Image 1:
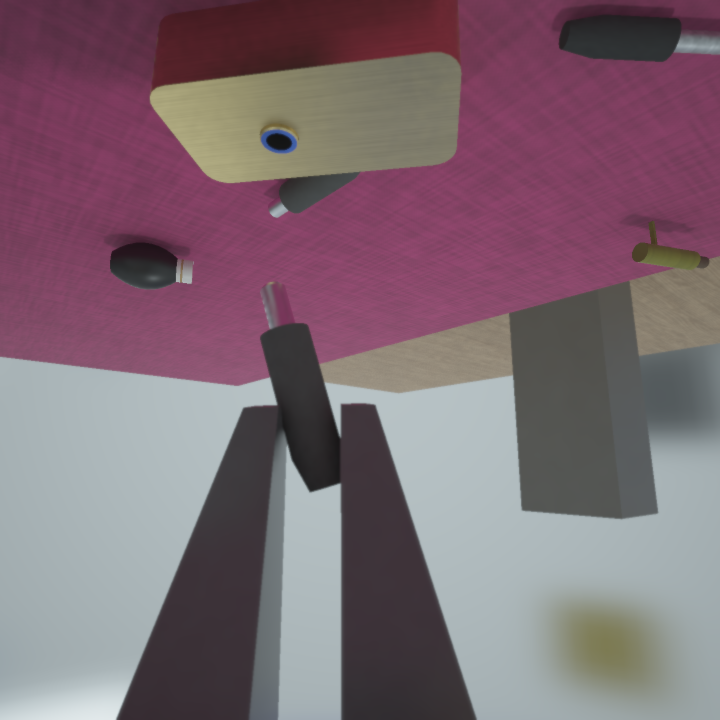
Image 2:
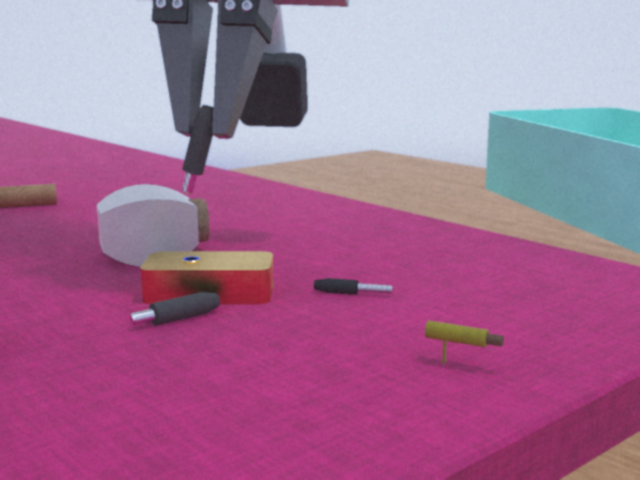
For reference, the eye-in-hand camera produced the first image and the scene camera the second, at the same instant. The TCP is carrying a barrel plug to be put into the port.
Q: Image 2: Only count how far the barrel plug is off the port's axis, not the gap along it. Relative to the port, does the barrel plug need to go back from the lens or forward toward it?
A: Back from the lens, 1.1 mm.
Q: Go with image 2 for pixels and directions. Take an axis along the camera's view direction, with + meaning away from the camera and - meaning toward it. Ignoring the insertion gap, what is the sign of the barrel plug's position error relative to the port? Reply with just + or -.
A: -
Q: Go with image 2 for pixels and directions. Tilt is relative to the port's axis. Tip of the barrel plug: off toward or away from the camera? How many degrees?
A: Away, 5.7°
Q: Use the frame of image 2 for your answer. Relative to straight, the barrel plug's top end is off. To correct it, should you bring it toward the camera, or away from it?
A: away
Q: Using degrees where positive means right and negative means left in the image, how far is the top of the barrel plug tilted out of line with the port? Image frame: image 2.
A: 16.1°
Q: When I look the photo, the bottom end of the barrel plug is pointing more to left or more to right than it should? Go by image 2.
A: left
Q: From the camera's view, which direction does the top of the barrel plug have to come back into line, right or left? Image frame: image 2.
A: Left
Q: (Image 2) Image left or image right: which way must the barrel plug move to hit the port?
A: Image right
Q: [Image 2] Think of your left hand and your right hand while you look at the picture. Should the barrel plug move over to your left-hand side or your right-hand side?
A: It should move over to the right-hand side.
